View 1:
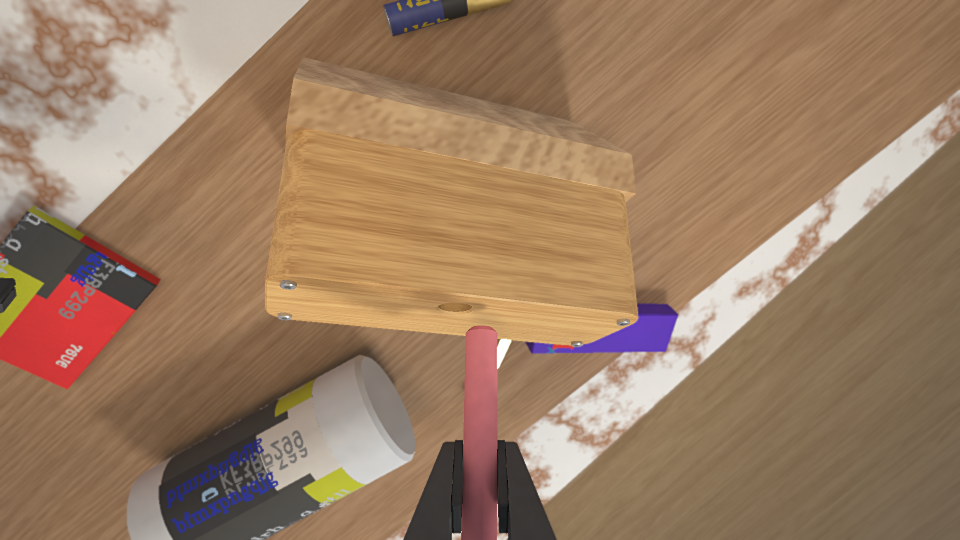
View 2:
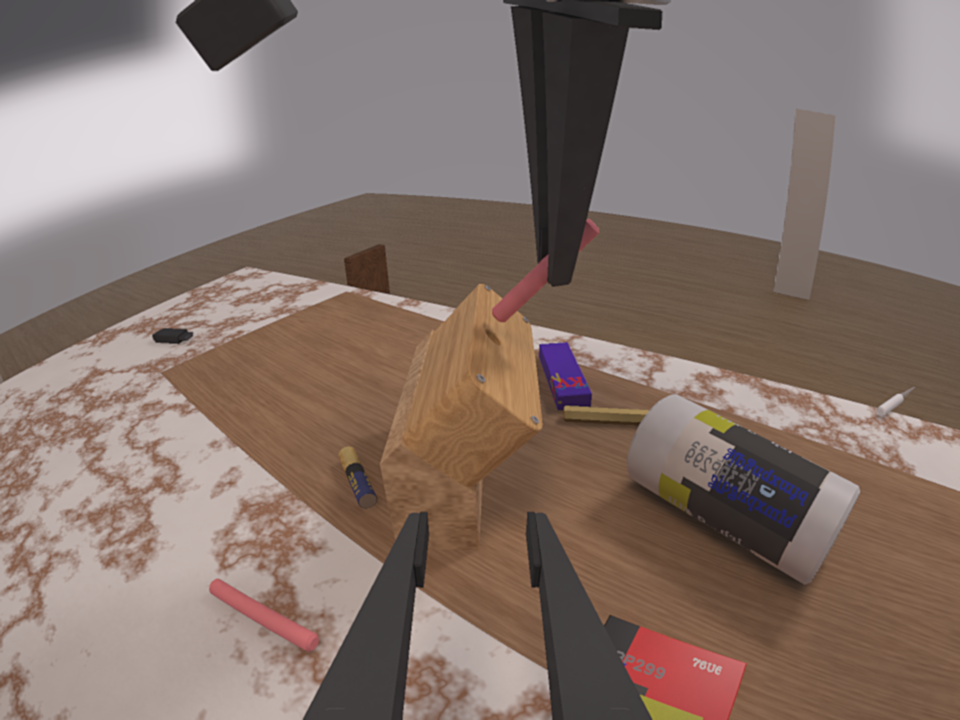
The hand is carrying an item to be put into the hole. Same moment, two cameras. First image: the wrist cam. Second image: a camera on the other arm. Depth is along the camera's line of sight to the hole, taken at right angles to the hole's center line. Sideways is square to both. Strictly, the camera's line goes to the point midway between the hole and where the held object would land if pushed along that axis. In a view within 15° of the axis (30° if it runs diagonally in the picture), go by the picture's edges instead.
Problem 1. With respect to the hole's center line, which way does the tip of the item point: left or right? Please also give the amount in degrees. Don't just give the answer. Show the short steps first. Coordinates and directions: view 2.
Tip at x=496, y=317
50 mm back along its center line: x=575, y=242
If it were straight, that would be at x=572, y=240
The difference has a component of 3.2 px right
At about 2.3 px/mm, that's 3.2 / 2.3 = 1.4 mm
Its back end leans asin(1.4 / 50) = 2° that way, so its tip points left
Final answer: Left, 2 degrees
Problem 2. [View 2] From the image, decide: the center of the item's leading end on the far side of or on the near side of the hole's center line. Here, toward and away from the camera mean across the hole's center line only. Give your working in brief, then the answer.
View 2: tip at x=496, y=317, hole at x=493, y=337
View 1: tip at x=481, y=328, hole at x=455, y=308
Let g be the gap along the axis, d the offset away from view 2's camera, and s the offset to the right in view 2
s ≈ -5.5 mm
In view 2 it looks 7.4 mm out along the axis: 0.94 g + 0.34 d = 7.4
In view 1 it looks 7.4 mm across the axis (right is positive): 0.83 d - 0.56 s = 7.4
Solving: g = 6.0 mm, d = 5.2 mm
Final answer: Far side
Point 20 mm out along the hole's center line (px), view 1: x=453, y=380
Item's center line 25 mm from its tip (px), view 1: x=480, y=422
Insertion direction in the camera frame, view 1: [0.00, -0.93, 0.37]
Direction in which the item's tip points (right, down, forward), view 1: [0.01, -0.94, 0.35]
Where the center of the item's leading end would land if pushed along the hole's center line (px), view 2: x=488, y=326
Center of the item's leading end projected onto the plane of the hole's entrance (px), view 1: x=481, y=307
